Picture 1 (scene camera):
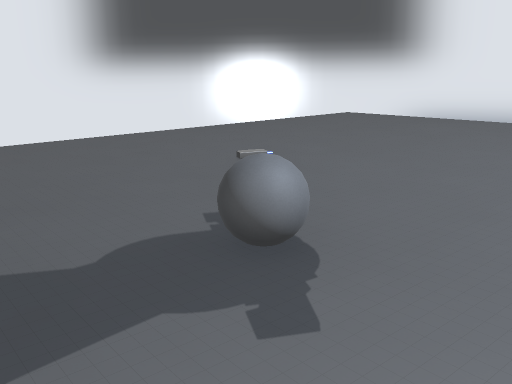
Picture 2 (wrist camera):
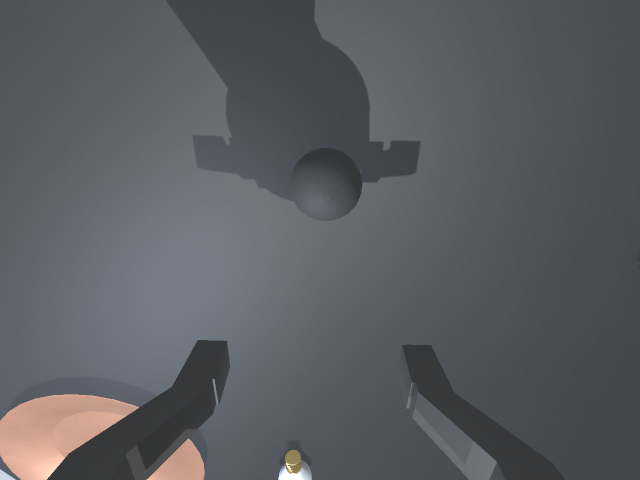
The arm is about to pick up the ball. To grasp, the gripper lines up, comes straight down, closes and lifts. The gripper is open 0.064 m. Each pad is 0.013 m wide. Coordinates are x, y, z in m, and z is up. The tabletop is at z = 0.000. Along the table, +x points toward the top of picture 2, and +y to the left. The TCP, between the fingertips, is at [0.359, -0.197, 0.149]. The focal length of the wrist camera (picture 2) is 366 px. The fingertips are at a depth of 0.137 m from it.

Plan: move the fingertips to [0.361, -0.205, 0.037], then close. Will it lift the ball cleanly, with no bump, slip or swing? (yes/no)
no
